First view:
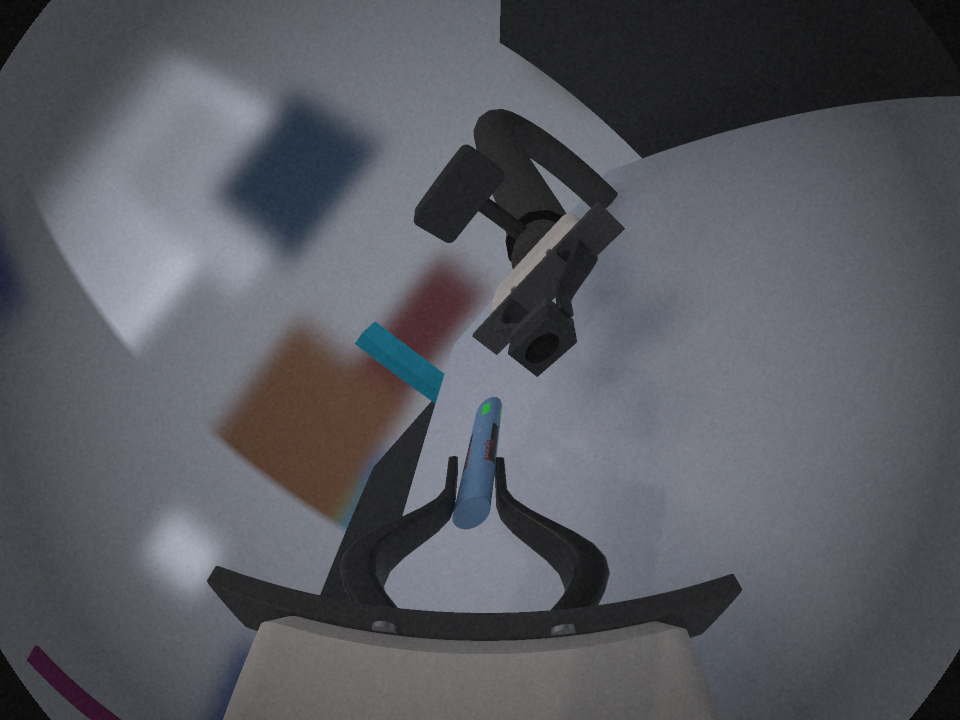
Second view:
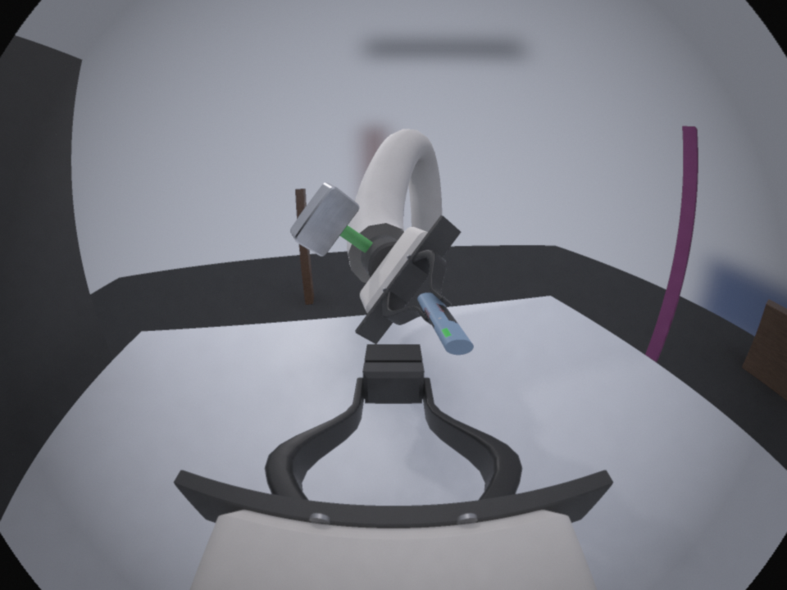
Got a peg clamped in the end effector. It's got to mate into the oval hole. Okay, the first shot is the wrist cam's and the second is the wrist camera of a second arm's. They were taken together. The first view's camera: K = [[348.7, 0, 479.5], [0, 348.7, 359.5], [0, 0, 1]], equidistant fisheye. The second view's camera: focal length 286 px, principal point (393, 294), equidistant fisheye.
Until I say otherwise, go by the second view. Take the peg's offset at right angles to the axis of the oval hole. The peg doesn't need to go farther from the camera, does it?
No, it doesn't.
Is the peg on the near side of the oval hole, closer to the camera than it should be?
No
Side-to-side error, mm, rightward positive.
34 mm
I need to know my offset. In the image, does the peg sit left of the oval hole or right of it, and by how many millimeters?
Right of it, 34 mm
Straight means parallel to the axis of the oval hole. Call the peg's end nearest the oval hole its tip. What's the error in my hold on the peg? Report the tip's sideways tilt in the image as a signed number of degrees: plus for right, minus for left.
8°
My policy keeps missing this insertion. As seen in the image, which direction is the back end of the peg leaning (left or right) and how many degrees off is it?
Left, 8 degrees
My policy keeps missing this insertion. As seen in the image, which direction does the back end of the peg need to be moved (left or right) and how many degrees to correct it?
Right, 8 degrees
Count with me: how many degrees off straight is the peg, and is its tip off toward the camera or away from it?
6 degrees, away from the camera.
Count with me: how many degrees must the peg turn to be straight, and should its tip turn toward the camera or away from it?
6 degrees, toward the camera.
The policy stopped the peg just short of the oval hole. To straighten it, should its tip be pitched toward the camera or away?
Its tip should be pitched toward the camera.
